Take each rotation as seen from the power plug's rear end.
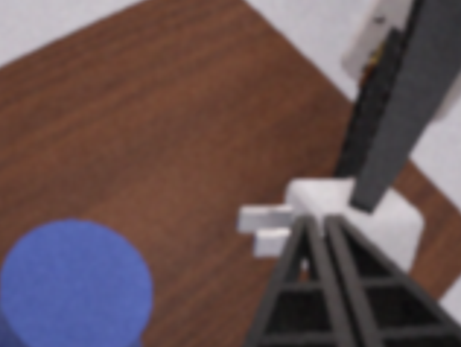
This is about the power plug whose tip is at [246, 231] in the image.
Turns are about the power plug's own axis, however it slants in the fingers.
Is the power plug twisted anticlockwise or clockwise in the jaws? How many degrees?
Clockwise, 30°
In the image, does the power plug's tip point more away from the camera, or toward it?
Toward
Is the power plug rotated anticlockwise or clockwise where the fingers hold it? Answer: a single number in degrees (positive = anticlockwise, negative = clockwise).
-30
